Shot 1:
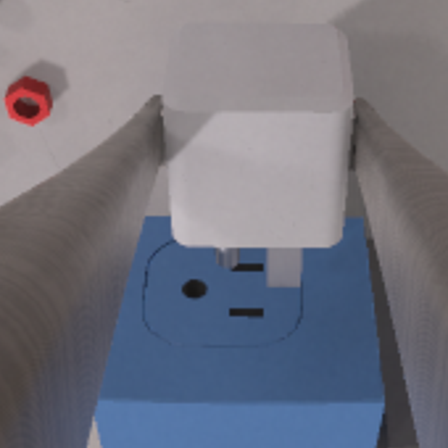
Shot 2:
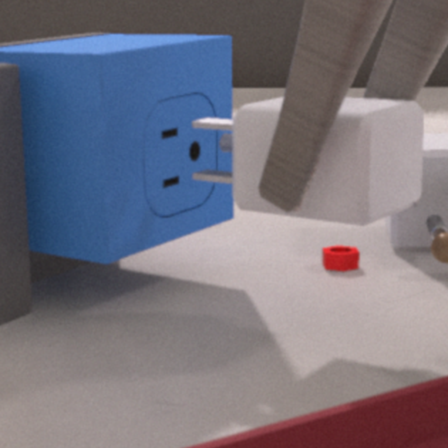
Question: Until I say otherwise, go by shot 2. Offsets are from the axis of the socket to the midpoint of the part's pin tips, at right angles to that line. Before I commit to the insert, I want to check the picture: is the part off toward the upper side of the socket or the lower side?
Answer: It's off toward the upper side in the picture.

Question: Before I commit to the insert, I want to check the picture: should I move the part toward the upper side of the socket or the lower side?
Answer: Move it toward the lower side in the picture.

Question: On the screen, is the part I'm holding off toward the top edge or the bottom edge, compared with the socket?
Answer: top

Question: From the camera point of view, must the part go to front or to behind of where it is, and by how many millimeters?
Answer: To behind, 8.0 mm

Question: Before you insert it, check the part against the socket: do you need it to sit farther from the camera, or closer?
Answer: Farther

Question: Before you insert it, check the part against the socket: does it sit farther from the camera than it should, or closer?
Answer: Closer
